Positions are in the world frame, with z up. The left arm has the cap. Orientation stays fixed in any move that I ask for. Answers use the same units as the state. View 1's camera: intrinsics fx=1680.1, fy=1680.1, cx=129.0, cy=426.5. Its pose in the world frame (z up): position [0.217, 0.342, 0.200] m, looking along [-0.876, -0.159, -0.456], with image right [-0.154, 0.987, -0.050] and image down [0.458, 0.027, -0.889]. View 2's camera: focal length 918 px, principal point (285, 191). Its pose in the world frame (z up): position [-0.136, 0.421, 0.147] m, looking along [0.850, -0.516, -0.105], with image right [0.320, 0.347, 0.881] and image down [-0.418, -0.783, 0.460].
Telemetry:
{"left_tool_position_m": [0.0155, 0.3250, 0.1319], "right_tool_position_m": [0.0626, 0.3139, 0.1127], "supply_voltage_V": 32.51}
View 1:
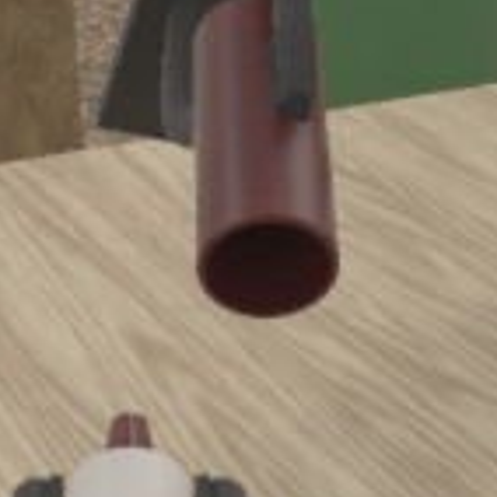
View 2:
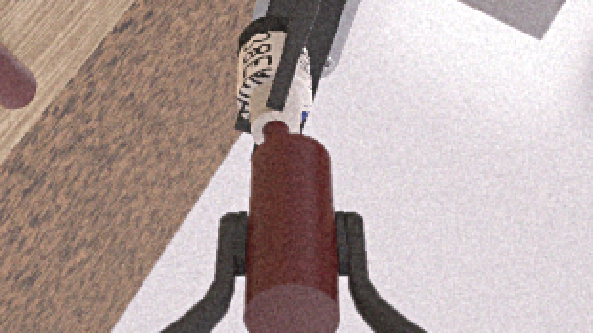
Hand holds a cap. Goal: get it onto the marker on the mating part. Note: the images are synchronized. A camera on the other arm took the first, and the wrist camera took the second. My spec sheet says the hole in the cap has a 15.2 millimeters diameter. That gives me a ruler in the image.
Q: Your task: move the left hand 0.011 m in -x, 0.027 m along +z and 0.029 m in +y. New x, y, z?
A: [0.0045, 0.3540, 0.1589]
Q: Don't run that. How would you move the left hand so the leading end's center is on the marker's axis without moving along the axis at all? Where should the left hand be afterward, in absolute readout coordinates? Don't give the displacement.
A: [0.0186, 0.3090, 0.1340]
